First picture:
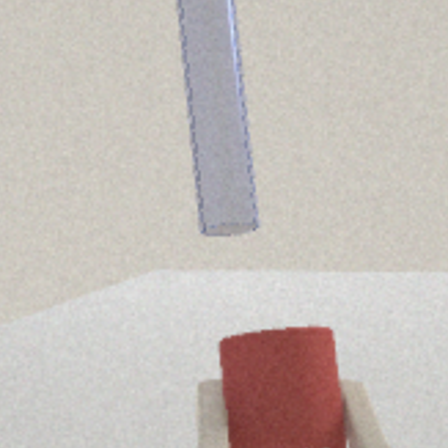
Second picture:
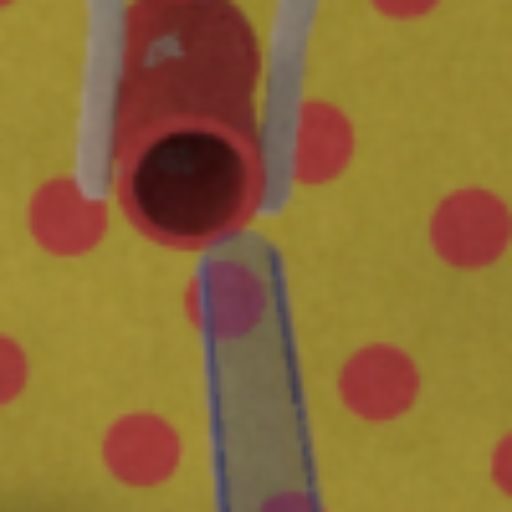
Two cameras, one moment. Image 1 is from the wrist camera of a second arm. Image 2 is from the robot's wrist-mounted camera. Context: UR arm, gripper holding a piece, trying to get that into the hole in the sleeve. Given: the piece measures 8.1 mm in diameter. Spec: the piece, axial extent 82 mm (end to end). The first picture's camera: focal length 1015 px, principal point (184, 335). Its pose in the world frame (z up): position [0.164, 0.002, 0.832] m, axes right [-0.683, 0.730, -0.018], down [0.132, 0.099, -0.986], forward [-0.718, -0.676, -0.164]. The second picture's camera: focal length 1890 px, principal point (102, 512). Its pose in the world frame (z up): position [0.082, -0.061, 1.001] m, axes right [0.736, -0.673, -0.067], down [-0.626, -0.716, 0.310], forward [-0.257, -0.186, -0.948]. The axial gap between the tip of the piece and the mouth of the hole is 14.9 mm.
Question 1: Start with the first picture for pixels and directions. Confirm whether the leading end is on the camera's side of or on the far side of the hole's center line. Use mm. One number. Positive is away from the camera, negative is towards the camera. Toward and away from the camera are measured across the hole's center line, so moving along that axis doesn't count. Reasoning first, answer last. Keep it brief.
The first picture: leading end at (229, 229), hole at (275, 334)
The second picture: leading end at (240, 269), hole at (190, 184)
Let g be the gap along the axis, d the offset away from the first picture's camera, and s the offset to the right in the first picture
s ≈ -4.5 mm
In the first picture it looks 14.7 mm out along the axis: 0.99 g - 0.1 d = 14.7
In the second picture it looks 8.3 mm out along the axis: 0.41 g + 0.89 d - 0.21 s = 8.3
Solving: g = 15.0 mm, d = 1.4 mm
Answer: 1.4
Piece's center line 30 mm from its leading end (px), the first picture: (207, 17)
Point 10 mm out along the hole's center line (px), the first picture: (267, 260)
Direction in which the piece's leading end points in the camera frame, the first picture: [0.10, 0.99, -0.11]
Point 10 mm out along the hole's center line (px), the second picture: (193, 227)
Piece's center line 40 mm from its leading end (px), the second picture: (268, 505)
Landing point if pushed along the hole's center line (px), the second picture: (232, 201)
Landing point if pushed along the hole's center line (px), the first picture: (241, 339)
